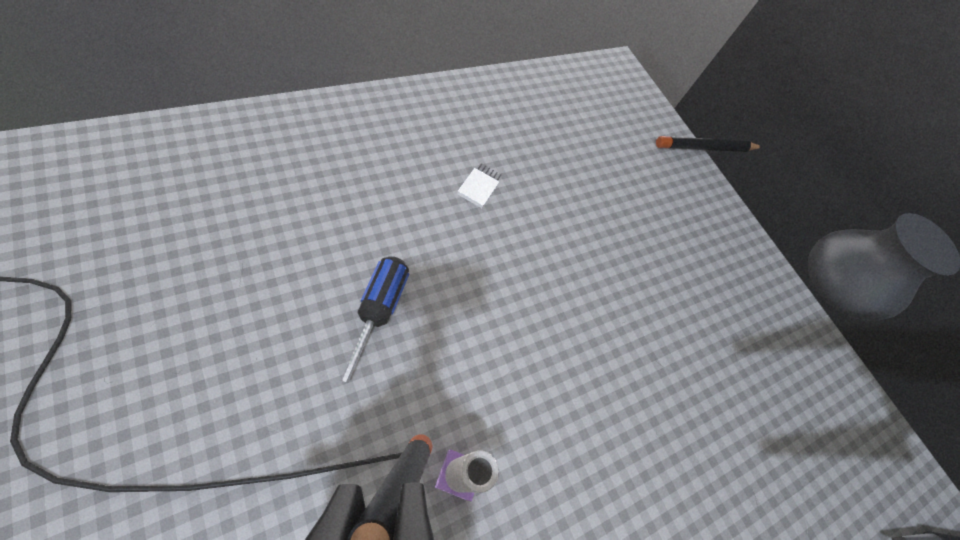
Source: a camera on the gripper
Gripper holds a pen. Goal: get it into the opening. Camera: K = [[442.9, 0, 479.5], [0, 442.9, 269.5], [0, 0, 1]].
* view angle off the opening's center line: 12 degrees
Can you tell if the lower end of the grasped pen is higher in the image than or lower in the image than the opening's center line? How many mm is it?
9.8 mm higher
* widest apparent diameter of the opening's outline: 28 px
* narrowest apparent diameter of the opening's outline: 25 px
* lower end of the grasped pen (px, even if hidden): [420, 446]
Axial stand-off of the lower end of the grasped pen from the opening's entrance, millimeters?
Can't tell exactly from nearly end-on: probably 0 to 20 mm. A look from the side would settle it.
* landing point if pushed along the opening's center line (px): [420, 446]
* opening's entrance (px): [480, 471]
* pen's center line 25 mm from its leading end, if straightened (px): [426, 440]
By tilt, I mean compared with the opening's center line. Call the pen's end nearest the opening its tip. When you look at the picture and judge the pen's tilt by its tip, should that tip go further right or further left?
The tip should go further left.
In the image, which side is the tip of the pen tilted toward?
Right
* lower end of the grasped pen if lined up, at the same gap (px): [481, 471]
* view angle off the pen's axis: 14 degrees
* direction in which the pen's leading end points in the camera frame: [-0.01, 0.16, 0.99]
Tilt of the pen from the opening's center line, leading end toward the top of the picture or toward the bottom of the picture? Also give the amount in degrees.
17 degrees up
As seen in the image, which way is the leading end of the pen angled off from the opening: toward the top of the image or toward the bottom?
top
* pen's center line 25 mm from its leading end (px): [413, 461]
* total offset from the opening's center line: 29.0 mm
